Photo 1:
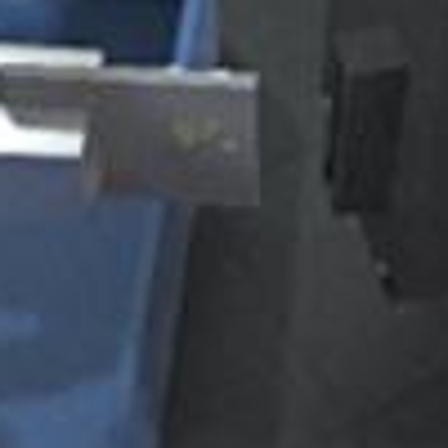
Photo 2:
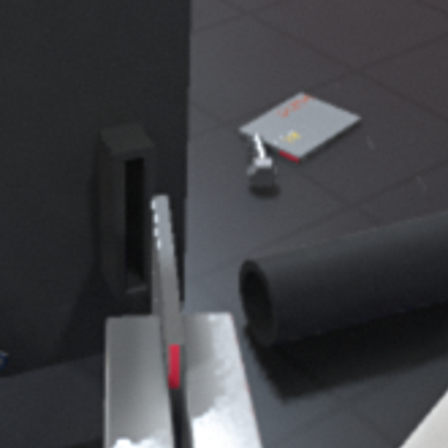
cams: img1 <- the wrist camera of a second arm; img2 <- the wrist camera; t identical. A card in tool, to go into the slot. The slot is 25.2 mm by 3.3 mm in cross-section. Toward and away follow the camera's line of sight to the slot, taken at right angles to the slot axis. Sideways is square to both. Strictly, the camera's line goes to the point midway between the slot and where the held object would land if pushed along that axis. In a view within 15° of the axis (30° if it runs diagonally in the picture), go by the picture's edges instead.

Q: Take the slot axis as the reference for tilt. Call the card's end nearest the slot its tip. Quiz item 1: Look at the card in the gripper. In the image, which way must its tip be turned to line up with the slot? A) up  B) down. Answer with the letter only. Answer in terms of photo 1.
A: A

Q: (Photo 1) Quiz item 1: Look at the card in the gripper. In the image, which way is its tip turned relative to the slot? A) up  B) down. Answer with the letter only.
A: B

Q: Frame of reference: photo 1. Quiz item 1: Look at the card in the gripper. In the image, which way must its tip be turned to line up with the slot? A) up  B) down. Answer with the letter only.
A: A

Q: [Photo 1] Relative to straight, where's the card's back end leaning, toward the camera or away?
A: It's leaning away from the camera.

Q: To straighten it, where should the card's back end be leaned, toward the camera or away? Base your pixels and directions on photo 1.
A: It should be leaned toward the camera.

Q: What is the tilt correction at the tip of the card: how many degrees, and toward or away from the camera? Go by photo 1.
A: 12° away from the camera
